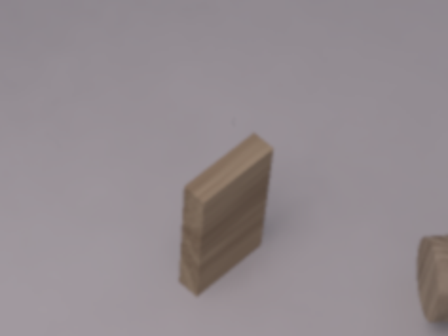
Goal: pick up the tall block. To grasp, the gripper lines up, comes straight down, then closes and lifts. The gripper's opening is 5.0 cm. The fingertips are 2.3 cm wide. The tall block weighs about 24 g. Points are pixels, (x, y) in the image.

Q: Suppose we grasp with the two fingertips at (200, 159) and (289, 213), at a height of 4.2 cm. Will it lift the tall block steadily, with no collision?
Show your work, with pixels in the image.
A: Way in: clear.
The fingers overlap it by 3.3 cm from their tips.
Width at the pads: 1.3 cm
Once gripped, the pads press on it head-on.
Weight: about 24 g
Center of mass: (224, 217), 1.6 cm horizontally from the middle of where it's gripped
The pads can hold that.
Answer: Yes
